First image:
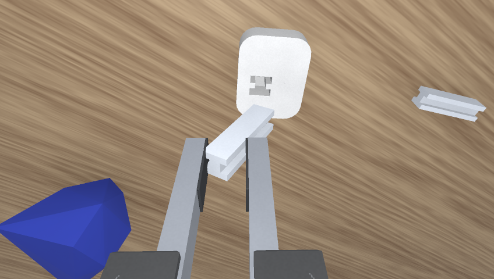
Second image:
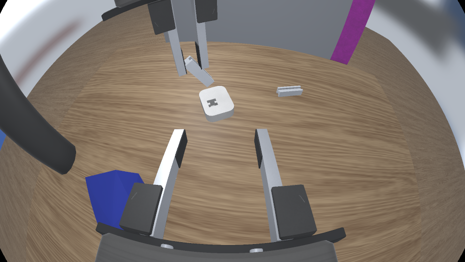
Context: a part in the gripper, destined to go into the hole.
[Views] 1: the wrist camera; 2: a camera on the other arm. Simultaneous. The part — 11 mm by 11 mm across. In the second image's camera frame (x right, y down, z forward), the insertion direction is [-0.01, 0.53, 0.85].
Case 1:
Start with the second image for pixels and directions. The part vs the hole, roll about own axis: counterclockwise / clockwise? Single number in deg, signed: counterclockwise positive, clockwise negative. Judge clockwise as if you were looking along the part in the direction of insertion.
4.0
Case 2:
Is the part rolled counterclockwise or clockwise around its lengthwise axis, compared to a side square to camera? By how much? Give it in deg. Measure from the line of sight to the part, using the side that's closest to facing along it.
Hard to tell from this view: somewhere between 38.0 deg clockwise and 1.0 deg counterclockwise. I'd look again from closer, or from another side.
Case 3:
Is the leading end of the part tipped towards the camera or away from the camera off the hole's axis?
away
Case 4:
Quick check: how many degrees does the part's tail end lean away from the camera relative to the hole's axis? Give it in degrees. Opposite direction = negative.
-7.6
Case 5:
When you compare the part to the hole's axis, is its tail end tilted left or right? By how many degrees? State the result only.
left, 28.9 deg
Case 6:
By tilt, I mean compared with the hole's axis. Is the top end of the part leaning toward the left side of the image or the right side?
Left side
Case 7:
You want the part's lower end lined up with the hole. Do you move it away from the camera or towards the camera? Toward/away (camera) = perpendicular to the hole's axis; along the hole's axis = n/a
towards
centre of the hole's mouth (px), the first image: x=260, y=86
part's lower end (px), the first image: x=263, y=116
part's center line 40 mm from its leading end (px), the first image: x=217, y=163
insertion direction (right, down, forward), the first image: [-0.01, -0.61, 0.79]
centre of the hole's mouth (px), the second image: x=212, y=102
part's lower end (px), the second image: x=209, y=81
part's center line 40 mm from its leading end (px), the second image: x=188, y=62
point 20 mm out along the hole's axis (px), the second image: x=211, y=92
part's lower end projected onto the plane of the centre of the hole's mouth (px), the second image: x=211, y=101
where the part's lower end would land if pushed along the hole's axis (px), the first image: x=260, y=83
